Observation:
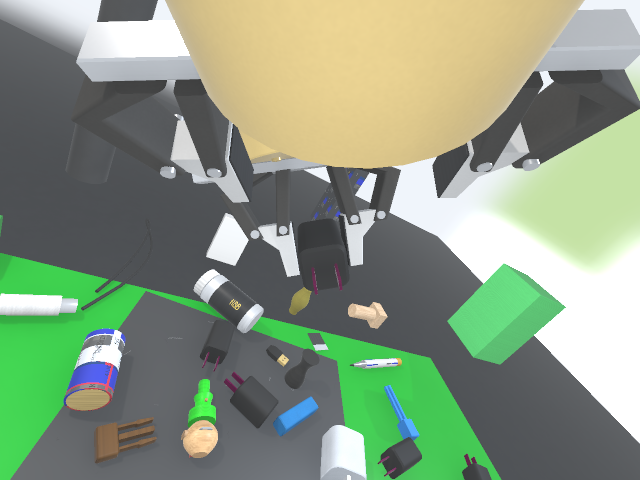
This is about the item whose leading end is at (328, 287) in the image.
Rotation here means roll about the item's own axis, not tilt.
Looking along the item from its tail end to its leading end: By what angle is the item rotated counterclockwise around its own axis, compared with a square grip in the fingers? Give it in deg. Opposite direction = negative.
-2
